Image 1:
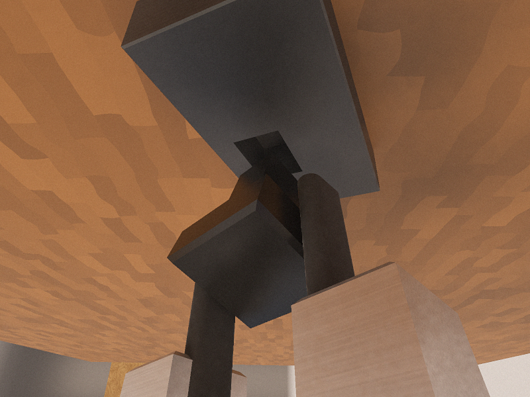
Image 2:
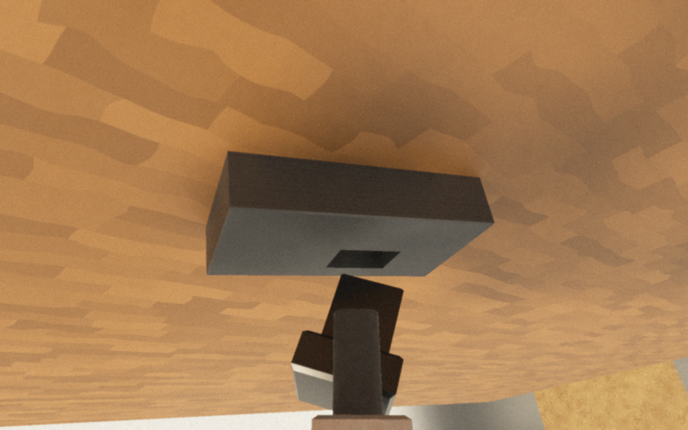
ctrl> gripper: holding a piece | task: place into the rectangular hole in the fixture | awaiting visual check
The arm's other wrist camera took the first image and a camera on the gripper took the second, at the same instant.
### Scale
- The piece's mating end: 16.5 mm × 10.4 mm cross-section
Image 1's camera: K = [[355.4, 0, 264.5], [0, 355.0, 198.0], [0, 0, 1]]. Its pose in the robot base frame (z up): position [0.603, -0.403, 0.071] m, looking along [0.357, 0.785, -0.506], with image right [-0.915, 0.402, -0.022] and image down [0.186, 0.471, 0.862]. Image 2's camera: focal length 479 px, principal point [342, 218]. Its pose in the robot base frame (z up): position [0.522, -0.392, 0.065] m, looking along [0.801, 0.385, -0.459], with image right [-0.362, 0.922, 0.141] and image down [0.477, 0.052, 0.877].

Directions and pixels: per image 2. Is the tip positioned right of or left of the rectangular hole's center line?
right
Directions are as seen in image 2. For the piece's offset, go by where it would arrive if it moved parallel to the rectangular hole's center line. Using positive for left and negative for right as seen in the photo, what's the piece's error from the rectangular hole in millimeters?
-1 mm
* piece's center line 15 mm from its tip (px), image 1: [267, 225]
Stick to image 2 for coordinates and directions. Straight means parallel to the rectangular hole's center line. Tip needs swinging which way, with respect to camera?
Toward the camera.
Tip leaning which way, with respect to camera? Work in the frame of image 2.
Away from the camera.
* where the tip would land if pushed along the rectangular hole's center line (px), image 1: [279, 154]
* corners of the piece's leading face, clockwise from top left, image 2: [344, 273], [401, 288], [397, 304], [344, 290]
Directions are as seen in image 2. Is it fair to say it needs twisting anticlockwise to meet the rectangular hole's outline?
No
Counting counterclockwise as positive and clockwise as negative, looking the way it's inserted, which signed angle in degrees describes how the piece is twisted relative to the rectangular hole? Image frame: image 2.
21°
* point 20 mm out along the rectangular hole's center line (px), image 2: [375, 330]
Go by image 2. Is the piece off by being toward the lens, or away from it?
Toward the lens, 3 mm.
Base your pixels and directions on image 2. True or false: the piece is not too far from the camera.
True
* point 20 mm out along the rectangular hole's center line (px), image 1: [268, 227]
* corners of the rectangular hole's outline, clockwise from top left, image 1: [233, 142], [278, 130], [302, 171], [263, 180]
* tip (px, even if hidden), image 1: [279, 186]
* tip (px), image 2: [371, 289]
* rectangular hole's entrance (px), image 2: [362, 259]
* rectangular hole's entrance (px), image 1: [269, 157]
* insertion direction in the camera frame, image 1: [0.02, -0.86, 0.51]
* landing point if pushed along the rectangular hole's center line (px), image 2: [365, 255]
